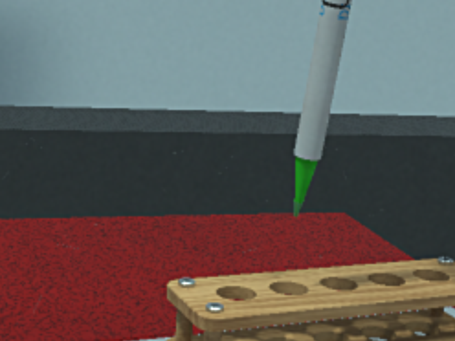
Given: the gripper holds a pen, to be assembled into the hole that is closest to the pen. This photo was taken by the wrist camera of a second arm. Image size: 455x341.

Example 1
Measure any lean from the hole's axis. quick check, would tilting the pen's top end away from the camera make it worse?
no

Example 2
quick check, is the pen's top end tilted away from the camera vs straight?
no

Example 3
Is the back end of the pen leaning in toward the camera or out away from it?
toward

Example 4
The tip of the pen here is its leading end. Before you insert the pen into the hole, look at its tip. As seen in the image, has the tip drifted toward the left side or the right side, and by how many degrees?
The left side, 5 degrees
